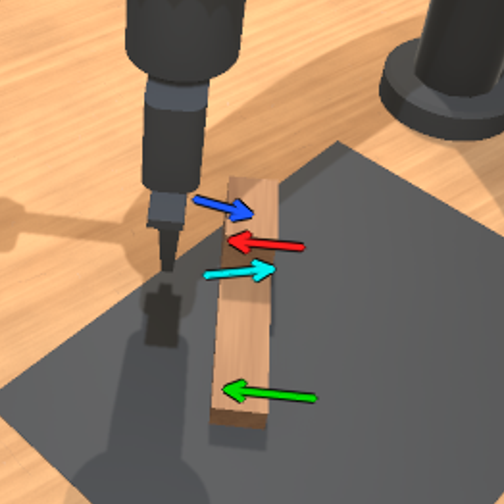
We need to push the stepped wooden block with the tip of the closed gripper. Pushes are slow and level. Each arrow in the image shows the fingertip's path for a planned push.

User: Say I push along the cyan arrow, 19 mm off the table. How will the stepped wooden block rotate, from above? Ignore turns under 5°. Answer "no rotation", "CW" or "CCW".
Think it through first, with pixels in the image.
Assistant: The push goes from [206, 275] to [270, 269].
In the image, it goes mostly right.
The center of mass is at [245, 276]. Projected to the push's height, it's at [246, 271].
The push's line passes through the center of mass.
Pushing right, through the center of mass, slides it with almost no turn.
Answer: no rotation
